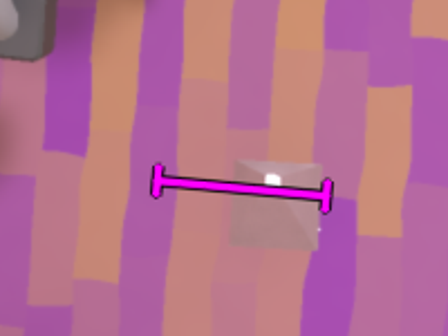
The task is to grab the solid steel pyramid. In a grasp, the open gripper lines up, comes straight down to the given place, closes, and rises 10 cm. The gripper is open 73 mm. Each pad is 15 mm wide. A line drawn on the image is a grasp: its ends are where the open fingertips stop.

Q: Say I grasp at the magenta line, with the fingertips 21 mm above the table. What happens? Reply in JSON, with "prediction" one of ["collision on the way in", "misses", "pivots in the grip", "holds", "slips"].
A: {"prediction": "holds"}
